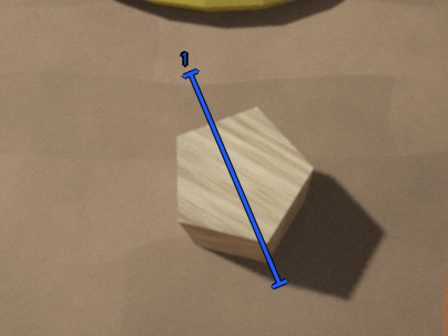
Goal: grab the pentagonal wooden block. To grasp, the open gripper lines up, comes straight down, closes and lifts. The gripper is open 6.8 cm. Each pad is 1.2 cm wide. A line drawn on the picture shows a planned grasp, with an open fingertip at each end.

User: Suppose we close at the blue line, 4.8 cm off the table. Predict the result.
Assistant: The fingers miss it, and close on air.
